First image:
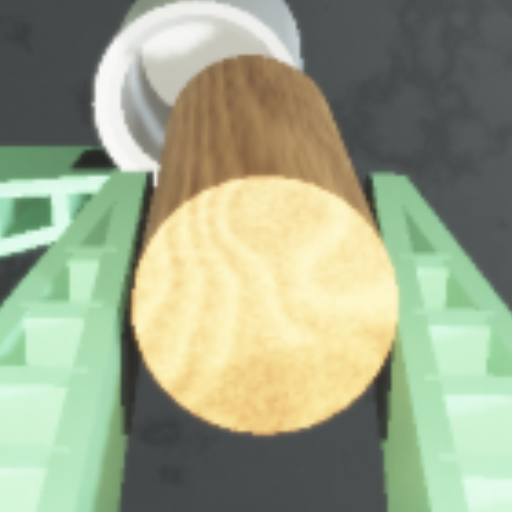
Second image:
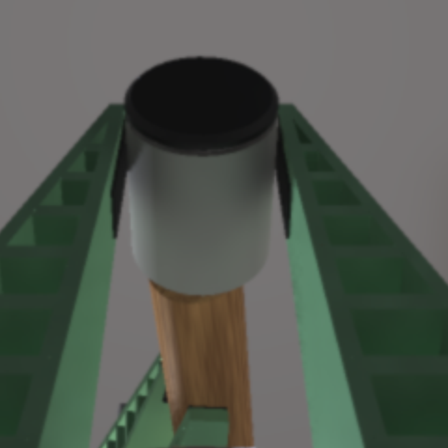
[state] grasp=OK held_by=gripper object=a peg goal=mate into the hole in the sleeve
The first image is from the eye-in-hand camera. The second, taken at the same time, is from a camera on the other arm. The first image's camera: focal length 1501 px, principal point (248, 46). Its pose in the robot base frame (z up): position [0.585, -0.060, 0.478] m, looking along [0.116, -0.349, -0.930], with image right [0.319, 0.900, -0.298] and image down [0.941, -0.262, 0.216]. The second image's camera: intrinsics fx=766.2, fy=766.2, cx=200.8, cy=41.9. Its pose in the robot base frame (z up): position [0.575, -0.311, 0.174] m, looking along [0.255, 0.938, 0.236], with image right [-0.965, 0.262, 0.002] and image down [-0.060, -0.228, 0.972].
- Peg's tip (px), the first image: (250, 137)
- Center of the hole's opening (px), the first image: (198, 103)
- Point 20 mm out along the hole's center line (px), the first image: (189, 138)
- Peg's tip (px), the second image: (194, 264)
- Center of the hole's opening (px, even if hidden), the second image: (200, 241)
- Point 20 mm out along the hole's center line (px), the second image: (200, 300)
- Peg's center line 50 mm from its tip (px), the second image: (207, 382)
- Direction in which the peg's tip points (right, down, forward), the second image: [-0.07, -0.84, -0.53]
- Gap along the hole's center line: 16 mm
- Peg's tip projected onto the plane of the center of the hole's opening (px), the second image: (194, 217)
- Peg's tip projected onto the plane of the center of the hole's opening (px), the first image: (252, 109)
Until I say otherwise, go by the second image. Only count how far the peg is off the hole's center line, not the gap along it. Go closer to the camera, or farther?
Closer.
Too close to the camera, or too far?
Too far.
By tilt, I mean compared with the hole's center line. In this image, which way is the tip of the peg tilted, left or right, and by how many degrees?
Left, 4.4 degrees
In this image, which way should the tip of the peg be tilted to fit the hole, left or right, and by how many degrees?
Right, 4.4 degrees
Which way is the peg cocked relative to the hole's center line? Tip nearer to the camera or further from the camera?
Nearer
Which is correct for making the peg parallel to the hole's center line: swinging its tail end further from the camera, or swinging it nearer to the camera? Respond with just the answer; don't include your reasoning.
Nearer
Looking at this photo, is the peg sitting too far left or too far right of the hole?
It's sitting too far left.
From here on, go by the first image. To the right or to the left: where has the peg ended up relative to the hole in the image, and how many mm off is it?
To the right, 9 mm
